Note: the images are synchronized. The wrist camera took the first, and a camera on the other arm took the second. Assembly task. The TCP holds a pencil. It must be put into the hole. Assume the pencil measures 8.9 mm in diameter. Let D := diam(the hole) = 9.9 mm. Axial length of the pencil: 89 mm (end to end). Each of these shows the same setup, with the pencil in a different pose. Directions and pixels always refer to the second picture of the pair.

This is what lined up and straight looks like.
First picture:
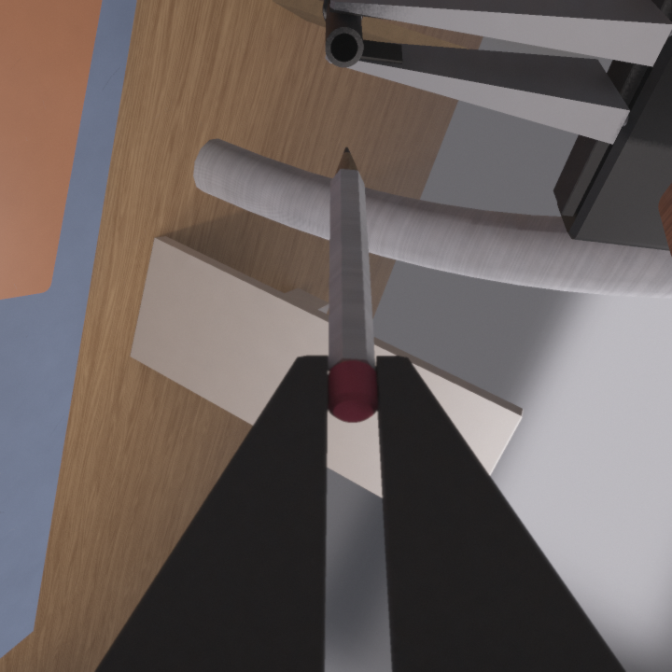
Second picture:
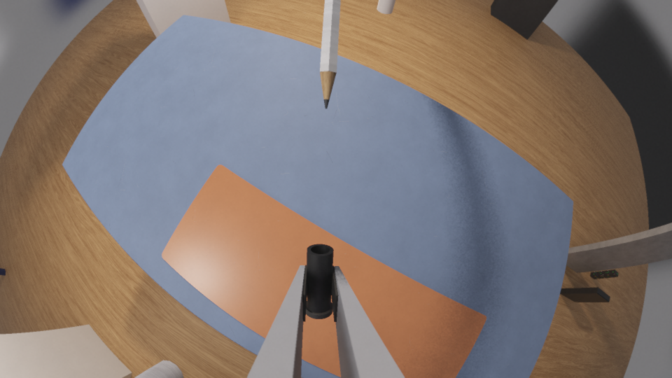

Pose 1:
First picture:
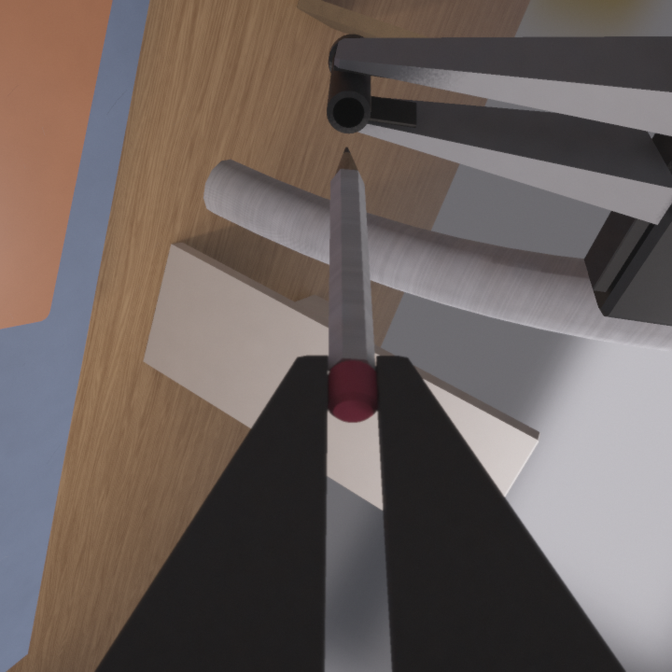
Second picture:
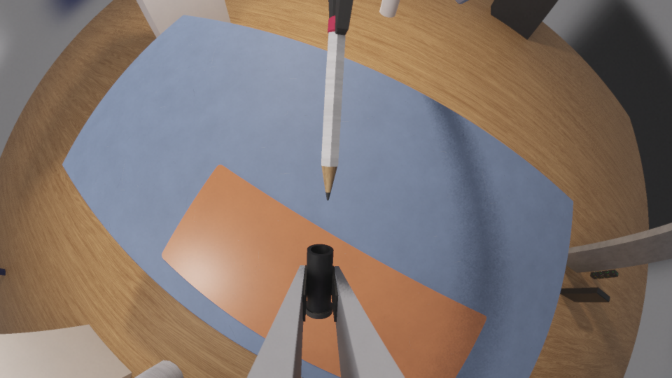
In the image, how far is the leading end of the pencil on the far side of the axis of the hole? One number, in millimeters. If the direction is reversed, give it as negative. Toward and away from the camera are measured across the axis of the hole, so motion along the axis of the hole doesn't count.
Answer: +0.2

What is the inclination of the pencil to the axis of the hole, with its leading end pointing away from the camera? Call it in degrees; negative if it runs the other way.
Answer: +3
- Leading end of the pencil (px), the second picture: (327, 200)
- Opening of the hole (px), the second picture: (320, 249)
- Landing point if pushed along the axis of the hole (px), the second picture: (325, 249)
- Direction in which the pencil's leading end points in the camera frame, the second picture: [-0.06, 0.97, 0.24]
